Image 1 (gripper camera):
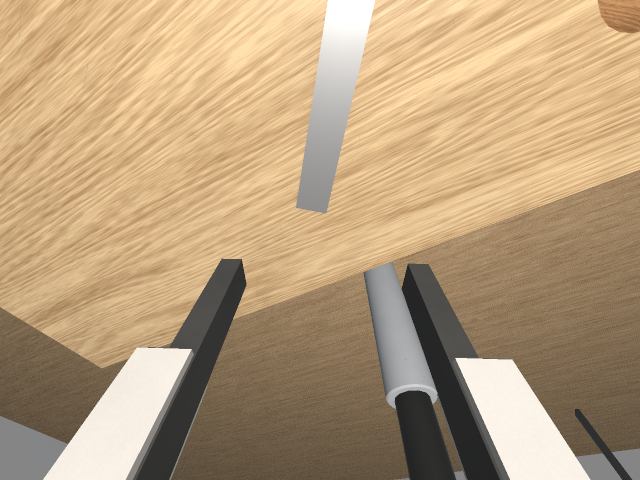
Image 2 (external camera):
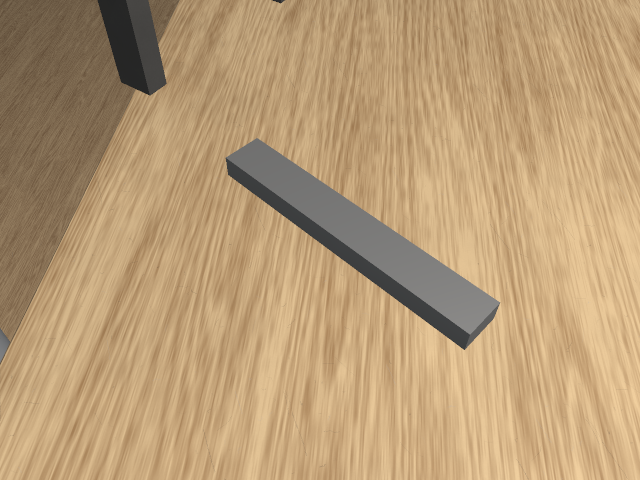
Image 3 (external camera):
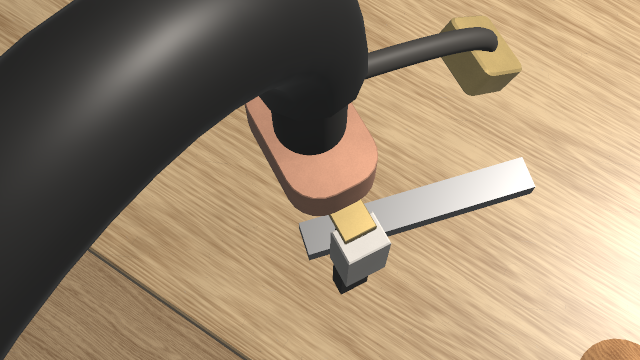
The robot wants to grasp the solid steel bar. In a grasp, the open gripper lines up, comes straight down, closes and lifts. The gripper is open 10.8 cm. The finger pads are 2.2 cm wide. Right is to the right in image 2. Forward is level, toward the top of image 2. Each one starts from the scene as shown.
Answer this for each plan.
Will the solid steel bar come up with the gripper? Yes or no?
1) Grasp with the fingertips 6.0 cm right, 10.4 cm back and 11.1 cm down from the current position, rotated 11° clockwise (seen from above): No
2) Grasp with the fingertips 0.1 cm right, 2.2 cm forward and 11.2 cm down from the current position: No
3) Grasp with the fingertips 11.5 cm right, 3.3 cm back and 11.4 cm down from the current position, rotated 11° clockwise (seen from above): No
